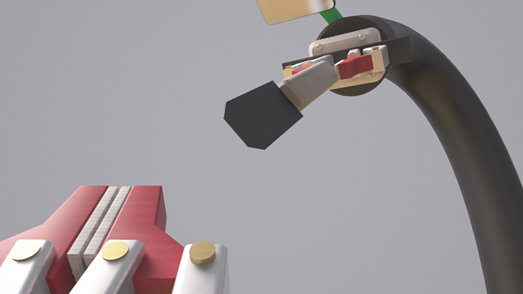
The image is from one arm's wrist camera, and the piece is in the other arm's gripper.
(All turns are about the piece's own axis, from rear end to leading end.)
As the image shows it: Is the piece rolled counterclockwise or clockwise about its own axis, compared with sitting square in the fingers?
Counterclockwise
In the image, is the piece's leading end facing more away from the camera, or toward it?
Toward
